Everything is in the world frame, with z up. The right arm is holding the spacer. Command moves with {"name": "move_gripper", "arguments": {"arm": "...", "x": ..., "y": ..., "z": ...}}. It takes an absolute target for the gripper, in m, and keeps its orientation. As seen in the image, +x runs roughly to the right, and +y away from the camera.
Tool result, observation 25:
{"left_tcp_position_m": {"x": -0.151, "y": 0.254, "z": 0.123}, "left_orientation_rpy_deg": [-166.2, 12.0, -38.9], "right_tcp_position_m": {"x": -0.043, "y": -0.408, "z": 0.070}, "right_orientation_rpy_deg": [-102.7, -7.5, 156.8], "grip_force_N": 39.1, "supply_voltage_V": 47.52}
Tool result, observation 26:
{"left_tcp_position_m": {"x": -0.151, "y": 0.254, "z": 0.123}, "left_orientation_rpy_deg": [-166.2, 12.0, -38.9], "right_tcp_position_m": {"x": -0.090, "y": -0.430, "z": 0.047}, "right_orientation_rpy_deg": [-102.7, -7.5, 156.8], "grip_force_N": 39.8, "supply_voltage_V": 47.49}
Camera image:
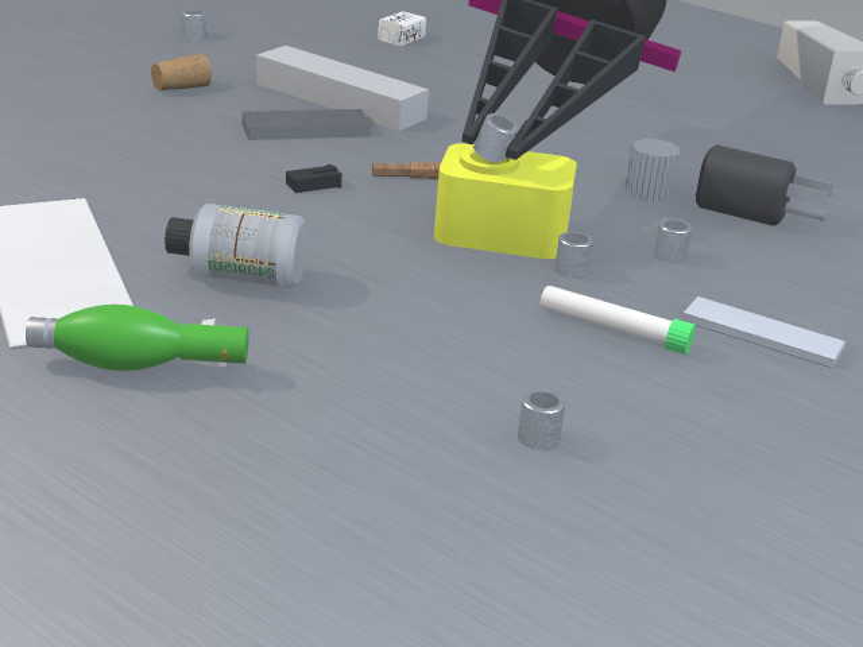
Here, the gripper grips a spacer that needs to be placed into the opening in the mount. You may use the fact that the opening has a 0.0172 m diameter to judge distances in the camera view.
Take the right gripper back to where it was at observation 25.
{"name": "move_gripper", "arguments": {"arm": "right", "x": -0.043, "y": -0.408, "z": 0.070}}

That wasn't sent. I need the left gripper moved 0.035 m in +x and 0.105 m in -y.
{"name": "move_gripper", "arguments": {"arm": "left", "x": -0.116, "y": 0.149, "z": 0.123}}
